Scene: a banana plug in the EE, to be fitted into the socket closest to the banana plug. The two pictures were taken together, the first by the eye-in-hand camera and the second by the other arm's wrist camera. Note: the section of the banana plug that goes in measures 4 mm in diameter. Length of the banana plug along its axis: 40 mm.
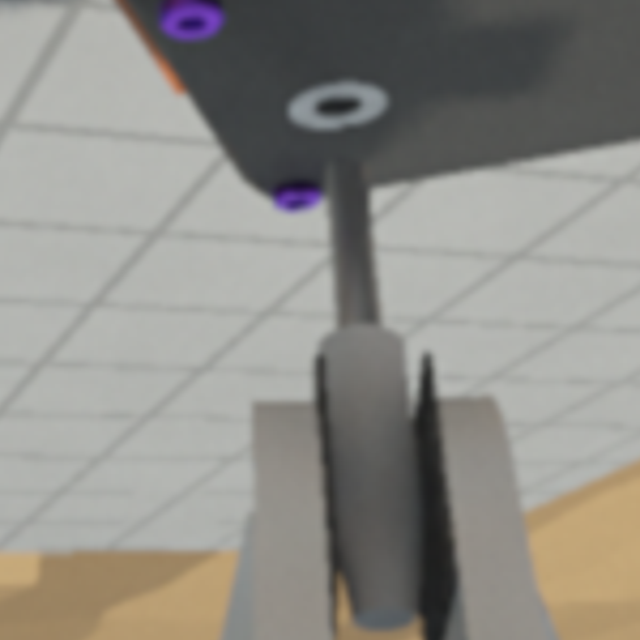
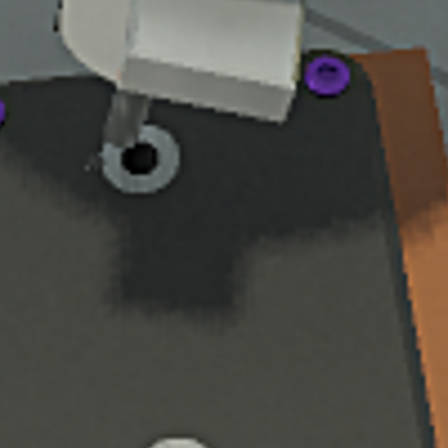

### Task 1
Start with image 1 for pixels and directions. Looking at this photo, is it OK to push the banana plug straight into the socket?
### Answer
No. Tilt the banana plug's rear end 2° right and 11° away from the camera, pivoting on its tip. Move the banana plug 2 mm toward the camera. Then guide it straight in.
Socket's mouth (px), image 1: (337, 105)
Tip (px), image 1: (345, 165)
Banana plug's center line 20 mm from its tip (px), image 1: (362, 368)
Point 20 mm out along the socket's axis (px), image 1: (366, 318)
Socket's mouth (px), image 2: (140, 158)
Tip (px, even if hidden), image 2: (121, 136)
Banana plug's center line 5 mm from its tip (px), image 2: (128, 113)
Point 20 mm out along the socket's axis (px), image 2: (134, 69)
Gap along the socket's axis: 5 mm
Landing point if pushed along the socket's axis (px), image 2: (122, 158)
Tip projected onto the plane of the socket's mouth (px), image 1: (338, 115)

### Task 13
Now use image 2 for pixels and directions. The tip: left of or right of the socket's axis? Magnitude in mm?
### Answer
Left, 2 mm

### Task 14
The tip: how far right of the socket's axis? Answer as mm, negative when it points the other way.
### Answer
-2
